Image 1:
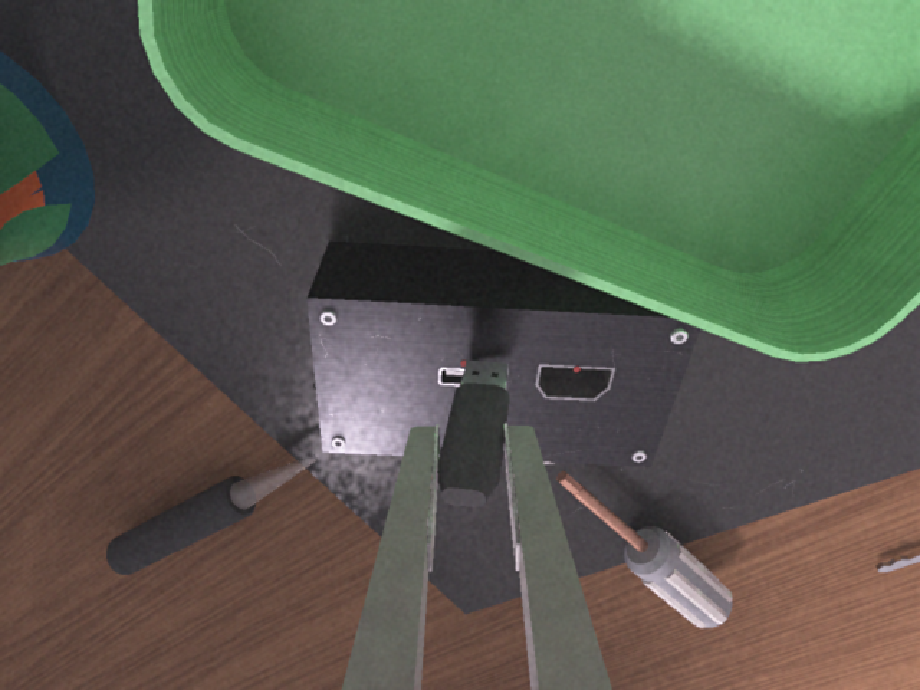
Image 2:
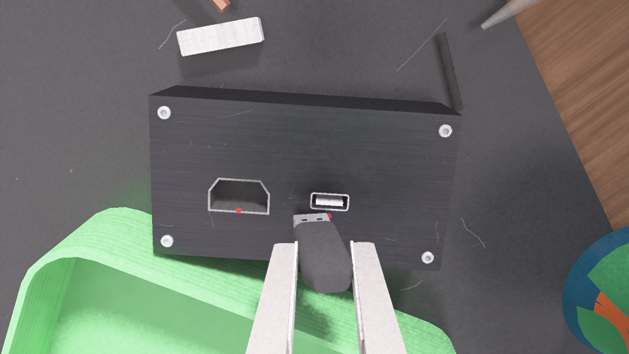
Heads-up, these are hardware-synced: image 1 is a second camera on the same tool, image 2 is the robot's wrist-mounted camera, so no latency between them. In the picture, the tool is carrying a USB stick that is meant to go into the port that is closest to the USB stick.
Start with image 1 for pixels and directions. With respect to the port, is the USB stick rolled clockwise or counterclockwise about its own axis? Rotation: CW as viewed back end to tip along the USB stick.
counterclockwise
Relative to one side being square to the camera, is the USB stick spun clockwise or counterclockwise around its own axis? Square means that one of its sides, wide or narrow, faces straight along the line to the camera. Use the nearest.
counterclockwise
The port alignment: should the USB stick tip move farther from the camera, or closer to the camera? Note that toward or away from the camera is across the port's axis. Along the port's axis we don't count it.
farther
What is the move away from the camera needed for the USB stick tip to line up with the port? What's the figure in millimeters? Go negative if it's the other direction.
5.6
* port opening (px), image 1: (462, 377)
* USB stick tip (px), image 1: (487, 367)
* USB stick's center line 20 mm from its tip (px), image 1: (478, 415)
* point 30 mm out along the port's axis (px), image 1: (462, 453)
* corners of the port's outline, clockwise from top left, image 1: (441, 369), (485, 371), (483, 385), (440, 383)
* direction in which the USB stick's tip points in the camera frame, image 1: [0.15, -0.58, 0.80]
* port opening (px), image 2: (329, 201)
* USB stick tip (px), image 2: (310, 219)
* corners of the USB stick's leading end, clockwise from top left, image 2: (293, 214), (326, 212), (326, 224), (293, 226)
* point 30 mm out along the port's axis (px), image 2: (331, 234)
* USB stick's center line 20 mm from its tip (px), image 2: (318, 242)
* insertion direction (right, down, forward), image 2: [0.01, -0.28, 0.96]
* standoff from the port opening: 2.7 mm
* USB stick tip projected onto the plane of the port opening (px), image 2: (310, 217)
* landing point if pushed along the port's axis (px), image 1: (487, 361)
